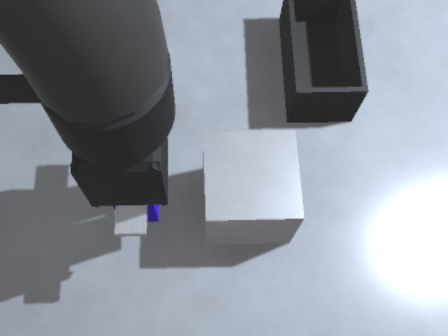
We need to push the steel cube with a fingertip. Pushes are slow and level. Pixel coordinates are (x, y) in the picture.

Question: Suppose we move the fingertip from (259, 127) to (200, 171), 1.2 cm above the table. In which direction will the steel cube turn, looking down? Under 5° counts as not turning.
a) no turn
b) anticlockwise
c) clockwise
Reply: b
